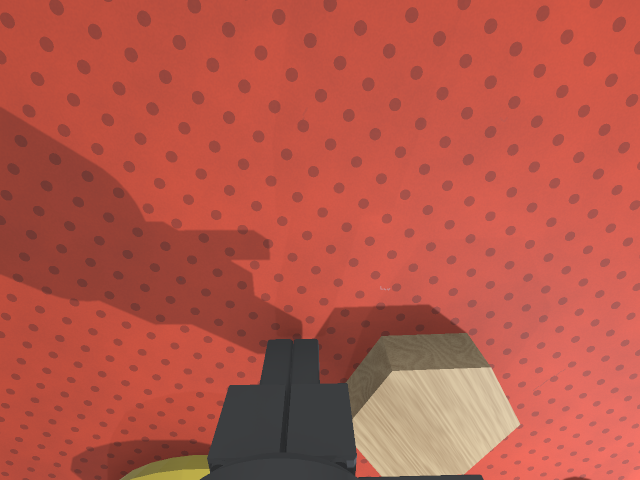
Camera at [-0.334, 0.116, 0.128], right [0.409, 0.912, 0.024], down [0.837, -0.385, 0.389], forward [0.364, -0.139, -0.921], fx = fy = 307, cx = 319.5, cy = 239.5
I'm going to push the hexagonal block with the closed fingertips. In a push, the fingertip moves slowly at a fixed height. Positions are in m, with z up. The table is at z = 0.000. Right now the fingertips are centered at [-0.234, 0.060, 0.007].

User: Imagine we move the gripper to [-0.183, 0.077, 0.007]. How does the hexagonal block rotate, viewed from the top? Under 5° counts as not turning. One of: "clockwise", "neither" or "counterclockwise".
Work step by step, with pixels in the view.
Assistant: The push goes from [293, 355] to [361, 409].
In the view, it goes mostly right.
The center of mass is at [423, 407]. Projected to the push's height, it's at [421, 400].
The push's line passes below the center of mass.
Pushing right, below the center of mass, turns it counterclockwise.
Answer: counterclockwise

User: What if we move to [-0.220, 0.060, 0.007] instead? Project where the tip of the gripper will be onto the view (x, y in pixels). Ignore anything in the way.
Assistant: [304, 375]

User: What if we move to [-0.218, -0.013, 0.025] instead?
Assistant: [173, 451]
